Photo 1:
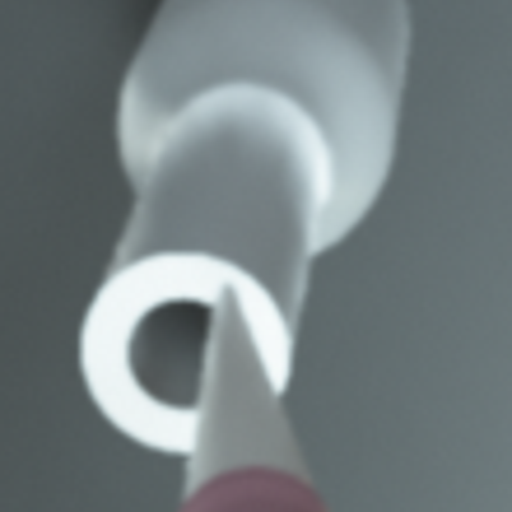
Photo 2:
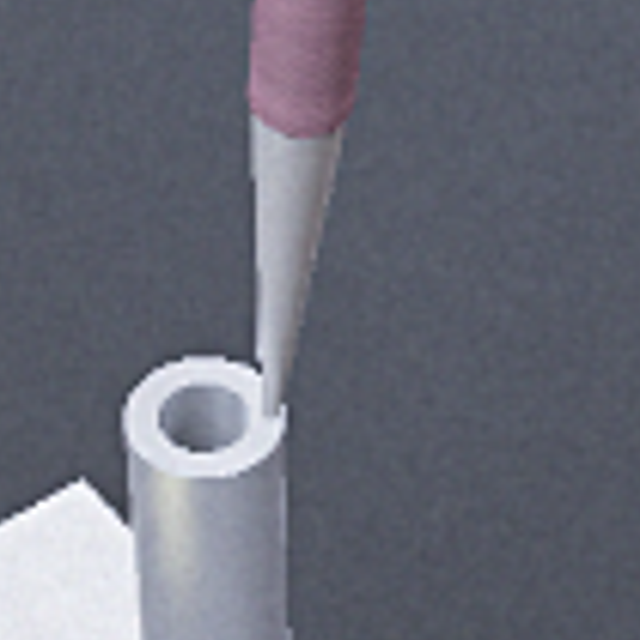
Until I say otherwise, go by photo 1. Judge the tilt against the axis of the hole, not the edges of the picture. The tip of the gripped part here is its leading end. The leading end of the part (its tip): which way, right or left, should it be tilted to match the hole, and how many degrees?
Right, 6°

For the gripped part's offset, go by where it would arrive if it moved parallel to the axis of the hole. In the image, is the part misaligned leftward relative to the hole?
No

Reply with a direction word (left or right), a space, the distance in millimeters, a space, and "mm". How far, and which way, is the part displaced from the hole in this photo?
right 1.8 mm

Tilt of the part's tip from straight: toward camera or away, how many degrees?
Away, 4°

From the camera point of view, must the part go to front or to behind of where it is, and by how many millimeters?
To behind, 7.0 mm

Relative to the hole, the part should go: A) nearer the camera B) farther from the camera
B
